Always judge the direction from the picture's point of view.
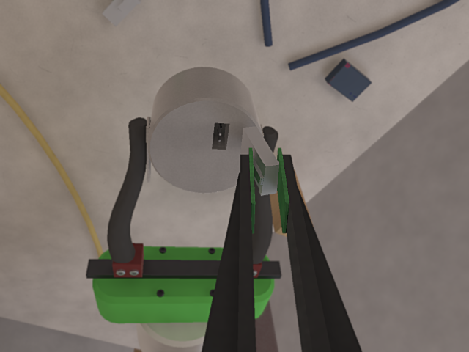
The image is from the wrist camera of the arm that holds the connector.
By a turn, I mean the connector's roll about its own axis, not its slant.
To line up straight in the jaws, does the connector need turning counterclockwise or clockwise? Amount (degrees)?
5 degrees counterclockwise
